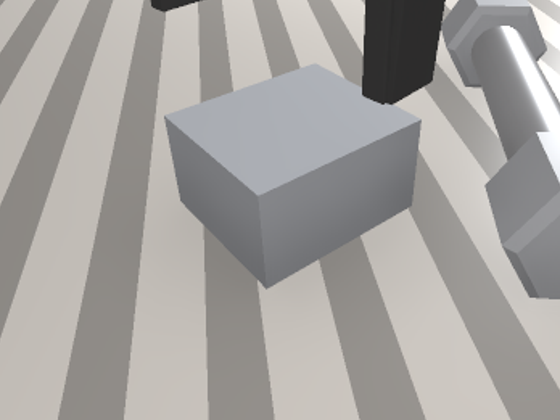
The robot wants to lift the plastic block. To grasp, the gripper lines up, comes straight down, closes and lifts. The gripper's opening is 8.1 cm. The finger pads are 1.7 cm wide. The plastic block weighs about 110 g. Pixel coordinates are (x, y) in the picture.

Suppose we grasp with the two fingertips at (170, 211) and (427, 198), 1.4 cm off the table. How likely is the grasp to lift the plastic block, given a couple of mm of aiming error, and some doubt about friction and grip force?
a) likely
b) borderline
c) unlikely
c
